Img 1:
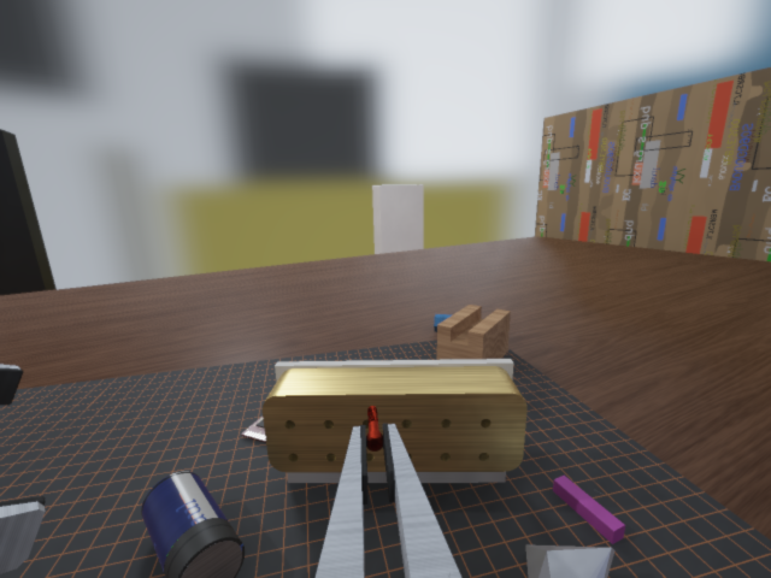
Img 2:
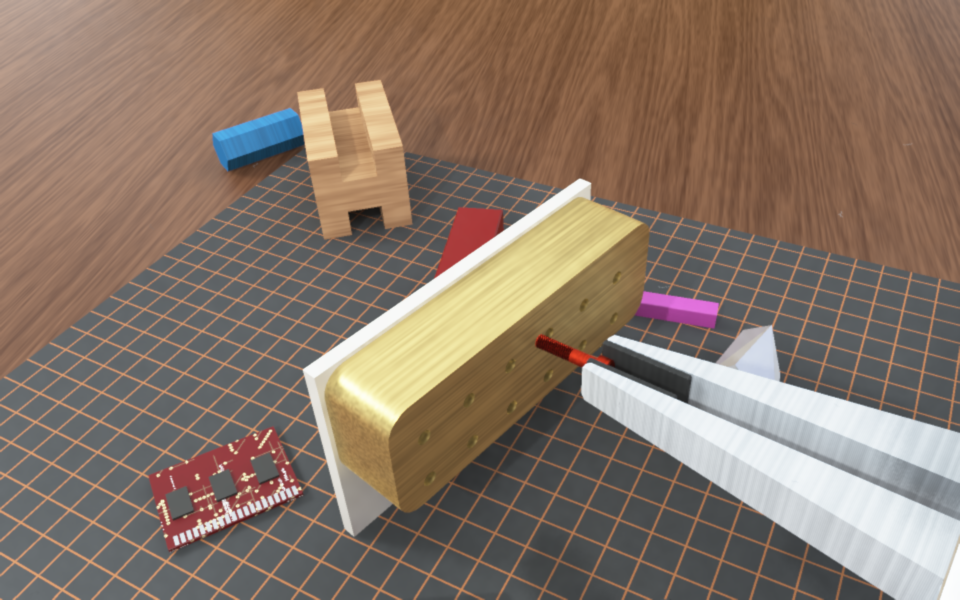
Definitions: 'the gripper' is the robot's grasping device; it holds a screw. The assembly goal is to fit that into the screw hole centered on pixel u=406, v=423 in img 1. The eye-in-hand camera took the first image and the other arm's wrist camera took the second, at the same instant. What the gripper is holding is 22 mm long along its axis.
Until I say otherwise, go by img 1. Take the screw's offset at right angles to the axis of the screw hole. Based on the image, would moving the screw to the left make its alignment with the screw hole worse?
Yes

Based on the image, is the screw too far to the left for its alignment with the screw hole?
Yes

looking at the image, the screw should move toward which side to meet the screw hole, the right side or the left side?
the right side

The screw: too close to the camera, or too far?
Too close

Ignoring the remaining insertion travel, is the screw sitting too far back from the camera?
No.

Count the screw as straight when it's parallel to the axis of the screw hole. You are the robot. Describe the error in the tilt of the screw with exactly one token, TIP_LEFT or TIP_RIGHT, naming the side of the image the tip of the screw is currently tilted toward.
TIP_LEFT
